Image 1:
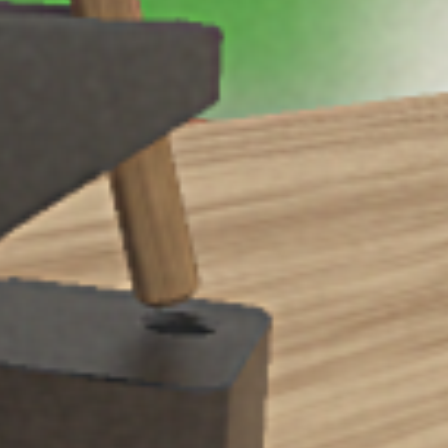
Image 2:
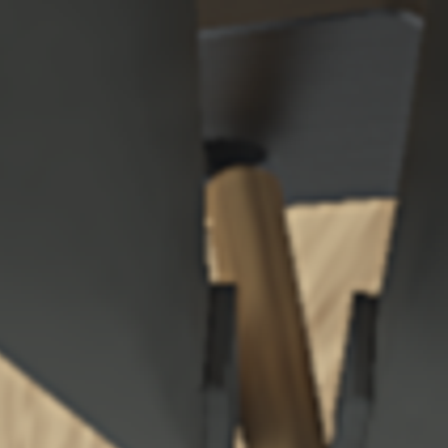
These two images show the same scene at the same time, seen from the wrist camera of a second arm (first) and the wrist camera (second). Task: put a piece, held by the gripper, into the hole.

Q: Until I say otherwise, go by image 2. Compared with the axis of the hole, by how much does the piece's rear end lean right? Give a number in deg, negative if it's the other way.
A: +11
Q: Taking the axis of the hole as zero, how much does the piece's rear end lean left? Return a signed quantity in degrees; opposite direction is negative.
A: -11
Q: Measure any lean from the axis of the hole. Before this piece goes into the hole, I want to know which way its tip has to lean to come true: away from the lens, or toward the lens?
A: Toward the lens
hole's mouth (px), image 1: (180, 323)
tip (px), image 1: (169, 300)
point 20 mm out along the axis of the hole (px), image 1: (190, 167)
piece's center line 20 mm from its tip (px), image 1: (136, 148)
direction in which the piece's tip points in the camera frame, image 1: [0.21, 0.97, 0.08]
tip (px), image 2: (241, 182)
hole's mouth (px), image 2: (228, 160)
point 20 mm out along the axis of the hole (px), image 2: (215, 327)
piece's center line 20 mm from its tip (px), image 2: (267, 336)
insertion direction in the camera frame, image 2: [0.11, -0.96, 0.26]
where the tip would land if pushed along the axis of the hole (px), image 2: (242, 159)
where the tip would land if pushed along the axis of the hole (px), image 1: (168, 321)
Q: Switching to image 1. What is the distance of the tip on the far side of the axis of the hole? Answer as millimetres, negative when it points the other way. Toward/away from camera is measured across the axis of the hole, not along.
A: +1
